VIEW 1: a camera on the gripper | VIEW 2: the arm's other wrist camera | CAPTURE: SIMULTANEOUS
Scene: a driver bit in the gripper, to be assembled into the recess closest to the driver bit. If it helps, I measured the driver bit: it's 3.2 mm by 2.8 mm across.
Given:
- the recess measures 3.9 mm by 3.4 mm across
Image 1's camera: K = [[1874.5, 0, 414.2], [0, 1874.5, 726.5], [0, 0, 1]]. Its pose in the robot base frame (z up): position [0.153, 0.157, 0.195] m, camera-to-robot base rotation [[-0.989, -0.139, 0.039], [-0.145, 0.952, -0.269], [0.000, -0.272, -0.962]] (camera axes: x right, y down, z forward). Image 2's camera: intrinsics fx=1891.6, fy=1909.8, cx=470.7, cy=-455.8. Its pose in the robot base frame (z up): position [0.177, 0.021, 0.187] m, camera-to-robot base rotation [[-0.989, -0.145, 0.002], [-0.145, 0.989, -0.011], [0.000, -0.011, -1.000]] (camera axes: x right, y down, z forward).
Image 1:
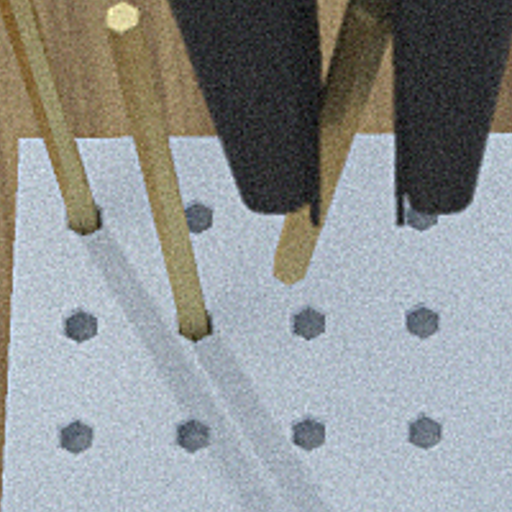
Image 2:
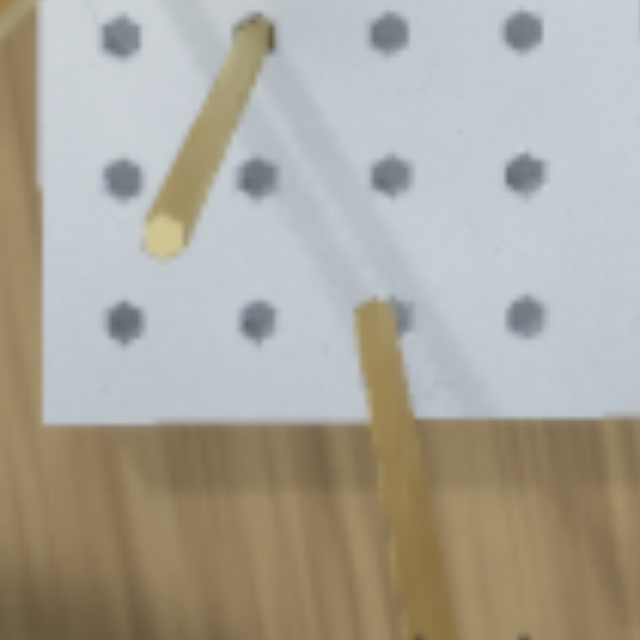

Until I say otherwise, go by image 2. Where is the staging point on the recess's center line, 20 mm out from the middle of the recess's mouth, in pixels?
(381, 259)
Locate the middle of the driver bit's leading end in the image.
(372, 315)
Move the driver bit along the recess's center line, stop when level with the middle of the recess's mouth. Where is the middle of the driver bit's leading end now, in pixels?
(391, 171)
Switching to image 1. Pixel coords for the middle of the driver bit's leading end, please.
(288, 269)
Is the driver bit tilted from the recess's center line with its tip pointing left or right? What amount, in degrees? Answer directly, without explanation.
left, 7°
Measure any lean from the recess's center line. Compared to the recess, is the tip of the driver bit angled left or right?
Left.
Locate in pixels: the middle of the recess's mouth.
(309, 433)
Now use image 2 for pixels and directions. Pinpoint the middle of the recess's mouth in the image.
(391, 178)
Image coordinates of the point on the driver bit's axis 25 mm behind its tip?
(417, 564)
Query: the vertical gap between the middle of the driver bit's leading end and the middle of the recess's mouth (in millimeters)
33 mm
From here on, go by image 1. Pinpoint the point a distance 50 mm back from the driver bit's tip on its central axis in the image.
(364, 33)
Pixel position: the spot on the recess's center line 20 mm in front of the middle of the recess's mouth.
(297, 343)
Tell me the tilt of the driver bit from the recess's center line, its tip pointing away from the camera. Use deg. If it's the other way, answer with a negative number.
14
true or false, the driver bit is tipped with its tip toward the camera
false
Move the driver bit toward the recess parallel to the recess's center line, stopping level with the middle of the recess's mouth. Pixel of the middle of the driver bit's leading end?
(309, 428)
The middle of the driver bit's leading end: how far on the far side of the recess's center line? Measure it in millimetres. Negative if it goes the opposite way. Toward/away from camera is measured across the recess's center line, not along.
1
